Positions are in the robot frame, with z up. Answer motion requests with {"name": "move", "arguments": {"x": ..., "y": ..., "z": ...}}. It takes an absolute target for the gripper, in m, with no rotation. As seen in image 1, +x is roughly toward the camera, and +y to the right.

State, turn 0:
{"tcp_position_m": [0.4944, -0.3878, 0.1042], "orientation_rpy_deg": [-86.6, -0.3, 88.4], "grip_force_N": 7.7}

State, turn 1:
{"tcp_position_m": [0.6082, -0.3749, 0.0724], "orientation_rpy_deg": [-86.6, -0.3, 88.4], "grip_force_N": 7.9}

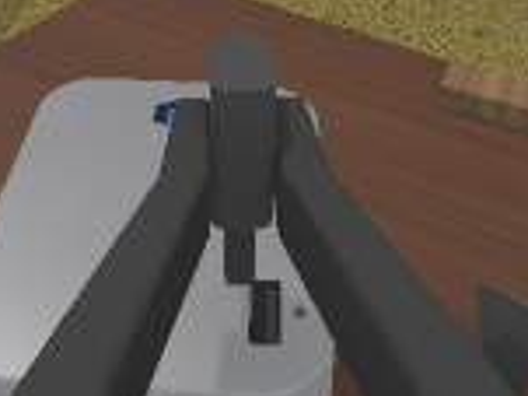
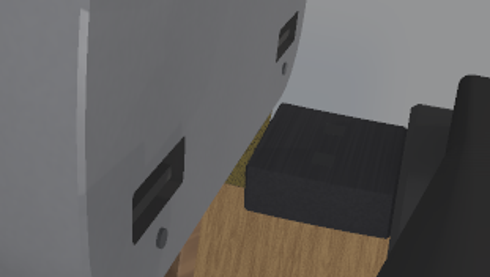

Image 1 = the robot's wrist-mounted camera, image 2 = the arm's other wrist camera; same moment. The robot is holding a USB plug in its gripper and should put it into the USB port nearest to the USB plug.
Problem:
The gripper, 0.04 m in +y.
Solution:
{"name": "move", "arguments": {"x": 0.6082, "y": -0.3349, "z": 0.0724}}
